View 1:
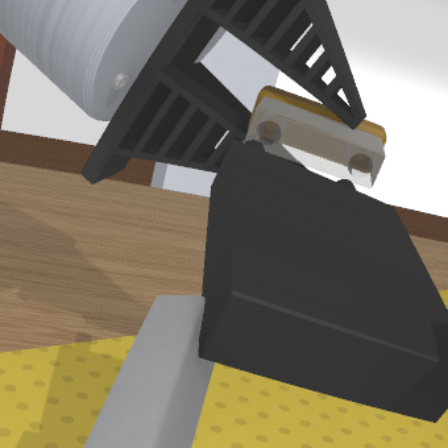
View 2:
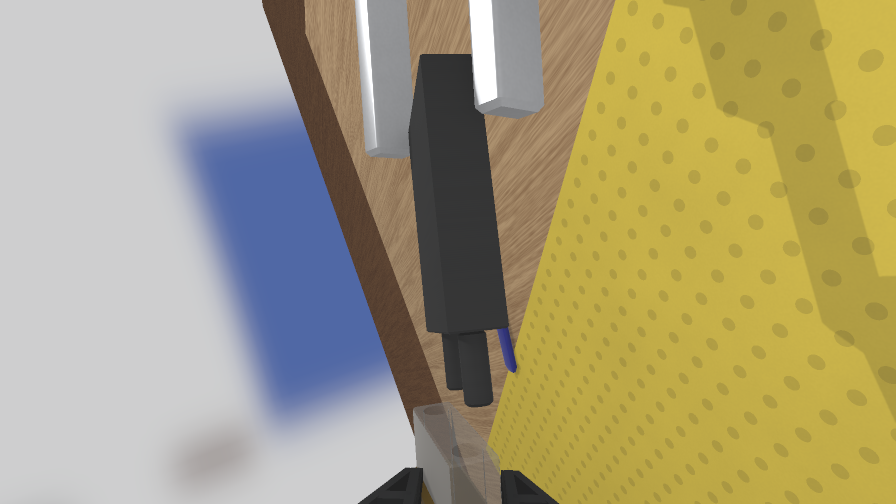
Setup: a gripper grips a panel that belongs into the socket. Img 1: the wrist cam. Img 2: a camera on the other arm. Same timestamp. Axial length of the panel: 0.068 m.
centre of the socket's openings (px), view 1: (314,149)
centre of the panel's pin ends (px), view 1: (298,169)
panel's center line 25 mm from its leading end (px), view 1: (310,219)
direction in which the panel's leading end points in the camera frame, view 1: [-0.16, -0.53, 0.83]
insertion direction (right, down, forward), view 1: [0.00, -0.48, 0.88]
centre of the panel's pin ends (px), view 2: (467,395)
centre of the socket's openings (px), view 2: (449,428)
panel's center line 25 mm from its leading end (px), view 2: (455,281)
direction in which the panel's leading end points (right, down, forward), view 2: [0.10, 0.99, -0.13]
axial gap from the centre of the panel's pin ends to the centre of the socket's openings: 7.2 mm
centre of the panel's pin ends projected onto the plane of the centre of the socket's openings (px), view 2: (469,428)
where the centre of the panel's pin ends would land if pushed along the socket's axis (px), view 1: (300,160)
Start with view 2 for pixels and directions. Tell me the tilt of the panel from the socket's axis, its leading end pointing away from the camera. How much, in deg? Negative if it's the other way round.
-9.7
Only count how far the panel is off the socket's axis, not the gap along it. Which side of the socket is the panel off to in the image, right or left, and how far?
Right, 4.4 mm
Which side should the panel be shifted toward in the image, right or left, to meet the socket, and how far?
Left, 4.4 mm
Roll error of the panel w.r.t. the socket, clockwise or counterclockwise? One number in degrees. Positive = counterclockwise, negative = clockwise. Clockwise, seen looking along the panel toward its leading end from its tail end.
-7.2
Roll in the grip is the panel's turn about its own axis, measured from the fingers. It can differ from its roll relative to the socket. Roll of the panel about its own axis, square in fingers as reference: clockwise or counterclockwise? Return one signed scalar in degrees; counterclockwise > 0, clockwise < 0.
-28.2
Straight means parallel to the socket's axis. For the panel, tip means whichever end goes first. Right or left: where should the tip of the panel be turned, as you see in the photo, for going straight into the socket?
left
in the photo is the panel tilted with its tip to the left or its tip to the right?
right
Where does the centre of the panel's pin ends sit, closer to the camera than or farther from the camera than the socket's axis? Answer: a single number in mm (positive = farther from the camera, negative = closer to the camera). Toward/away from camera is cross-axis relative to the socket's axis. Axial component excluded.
-1.1
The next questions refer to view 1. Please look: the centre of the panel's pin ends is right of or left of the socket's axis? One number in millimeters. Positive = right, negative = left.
-2.9
